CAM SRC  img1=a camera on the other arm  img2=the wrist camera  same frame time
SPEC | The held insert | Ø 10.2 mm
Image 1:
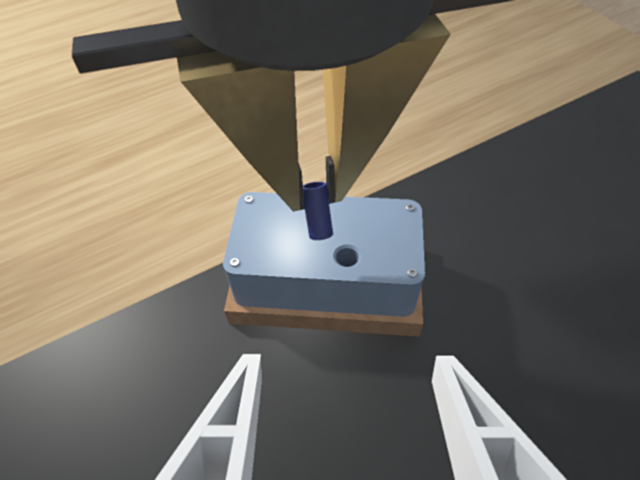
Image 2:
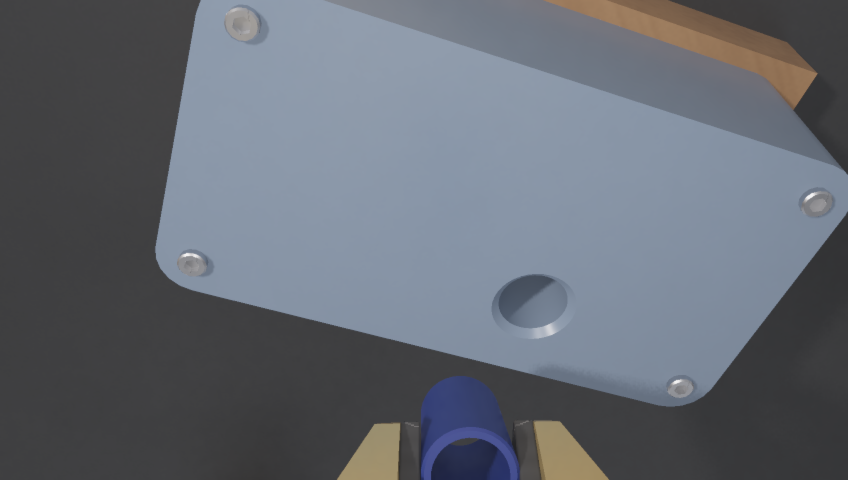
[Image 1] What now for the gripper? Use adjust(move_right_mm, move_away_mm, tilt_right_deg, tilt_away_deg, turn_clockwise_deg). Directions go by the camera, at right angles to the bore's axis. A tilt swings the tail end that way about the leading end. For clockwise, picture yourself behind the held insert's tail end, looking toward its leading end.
adjust(11.2, 3.9, 7, -30, 0)

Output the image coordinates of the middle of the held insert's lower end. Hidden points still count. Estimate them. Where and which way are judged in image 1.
(321, 235)

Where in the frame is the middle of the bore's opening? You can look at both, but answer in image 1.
(347, 255)

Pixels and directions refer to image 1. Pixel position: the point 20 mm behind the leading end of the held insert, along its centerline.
(314, 189)

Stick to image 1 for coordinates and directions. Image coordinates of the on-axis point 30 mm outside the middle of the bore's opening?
(348, 213)

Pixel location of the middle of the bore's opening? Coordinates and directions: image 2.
(533, 307)

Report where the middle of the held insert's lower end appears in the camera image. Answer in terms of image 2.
(460, 414)

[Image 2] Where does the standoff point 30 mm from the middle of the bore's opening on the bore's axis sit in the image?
(562, 470)

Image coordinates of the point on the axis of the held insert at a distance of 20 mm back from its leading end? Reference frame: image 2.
(469, 470)

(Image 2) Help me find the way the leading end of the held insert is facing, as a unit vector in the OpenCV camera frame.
[0.00, -0.07, 1.00]

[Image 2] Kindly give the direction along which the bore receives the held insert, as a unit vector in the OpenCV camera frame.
[0.00, -0.58, 0.81]

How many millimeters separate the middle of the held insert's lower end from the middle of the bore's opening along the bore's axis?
20.4 mm

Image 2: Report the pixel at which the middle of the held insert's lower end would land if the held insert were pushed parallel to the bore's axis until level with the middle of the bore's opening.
(455, 311)

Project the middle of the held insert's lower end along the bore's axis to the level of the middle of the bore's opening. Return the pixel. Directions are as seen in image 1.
(322, 262)

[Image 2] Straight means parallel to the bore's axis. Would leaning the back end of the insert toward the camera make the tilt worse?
Yes

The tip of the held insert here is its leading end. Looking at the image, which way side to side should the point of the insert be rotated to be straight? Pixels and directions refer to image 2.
Right
